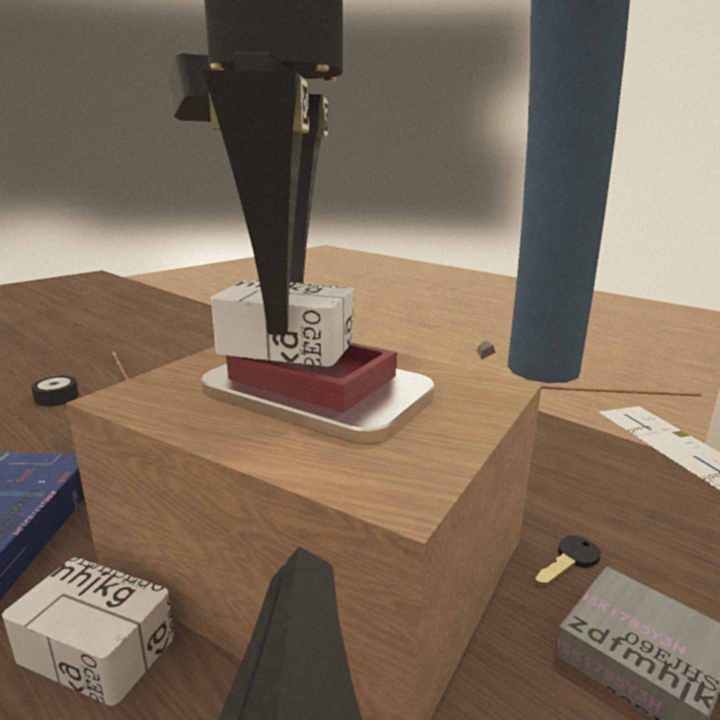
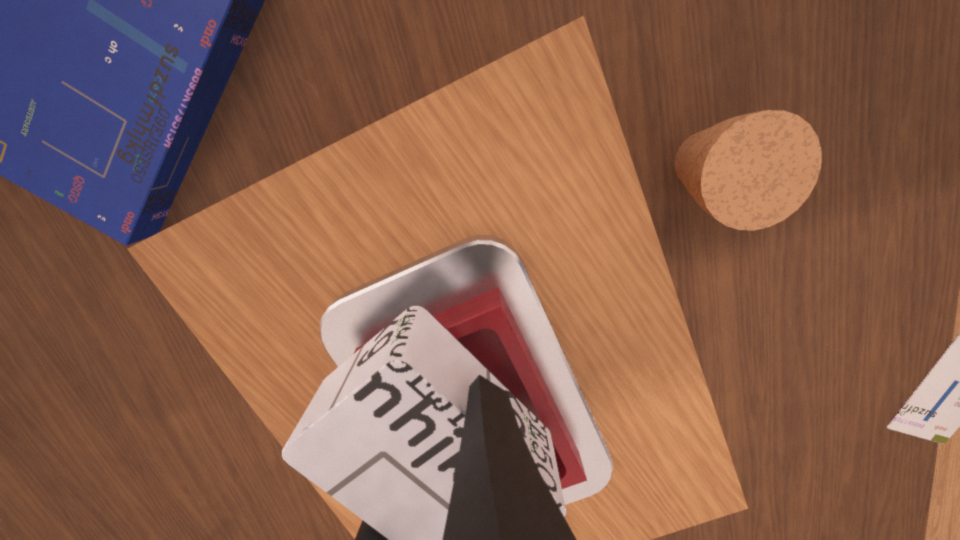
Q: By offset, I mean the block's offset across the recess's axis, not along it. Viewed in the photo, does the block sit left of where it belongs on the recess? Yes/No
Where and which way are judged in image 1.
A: Yes
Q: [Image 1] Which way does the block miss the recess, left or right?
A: left
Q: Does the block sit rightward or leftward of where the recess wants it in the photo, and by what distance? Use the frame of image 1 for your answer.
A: Leftward, 12.1 mm
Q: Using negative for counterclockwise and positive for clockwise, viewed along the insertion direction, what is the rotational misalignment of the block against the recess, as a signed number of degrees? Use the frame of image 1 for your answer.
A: -16.6°
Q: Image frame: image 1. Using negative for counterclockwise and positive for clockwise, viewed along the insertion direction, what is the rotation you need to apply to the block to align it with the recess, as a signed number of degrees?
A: +16.6°
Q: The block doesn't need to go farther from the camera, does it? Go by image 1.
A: No, it doesn't.
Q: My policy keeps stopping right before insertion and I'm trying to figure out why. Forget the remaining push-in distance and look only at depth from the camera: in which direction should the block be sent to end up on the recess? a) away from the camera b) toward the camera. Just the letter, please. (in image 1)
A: b
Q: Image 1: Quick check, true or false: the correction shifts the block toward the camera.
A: True
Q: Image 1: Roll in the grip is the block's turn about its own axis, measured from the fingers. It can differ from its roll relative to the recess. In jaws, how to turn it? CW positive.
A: -12.1°
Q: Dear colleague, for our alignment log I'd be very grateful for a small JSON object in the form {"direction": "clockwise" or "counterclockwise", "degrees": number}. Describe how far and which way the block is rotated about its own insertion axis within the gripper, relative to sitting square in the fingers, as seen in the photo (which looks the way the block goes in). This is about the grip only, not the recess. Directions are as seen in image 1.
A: {"direction": "clockwise", "degrees": 12.1}
